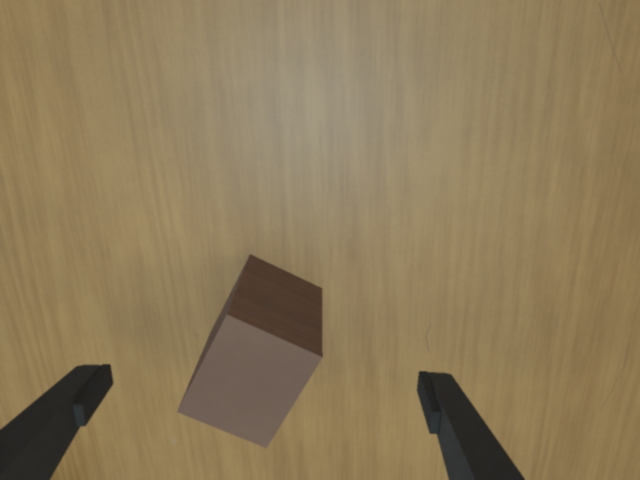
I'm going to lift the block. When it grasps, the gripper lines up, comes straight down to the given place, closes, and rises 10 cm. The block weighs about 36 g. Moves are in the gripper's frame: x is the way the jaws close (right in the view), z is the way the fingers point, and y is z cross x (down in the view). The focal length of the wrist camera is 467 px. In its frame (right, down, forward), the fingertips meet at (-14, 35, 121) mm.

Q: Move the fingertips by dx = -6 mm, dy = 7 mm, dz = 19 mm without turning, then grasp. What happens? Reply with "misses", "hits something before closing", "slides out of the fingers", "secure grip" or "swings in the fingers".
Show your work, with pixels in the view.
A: Open fingertips: (123, 353) and (384, 359)
Their height above the table: 26 mm
Way in: clear.
The fingers overlap it by 16 mm from their tips.
Width at the pads: 33 mm
Once gripped, the pads press on it about 20° from head-on.
Weight: about 36 g
Center of mass: (257, 343), 1 mm horizontally from the middle of where it's gripped
The pads can hold that.
Answer: secure grip
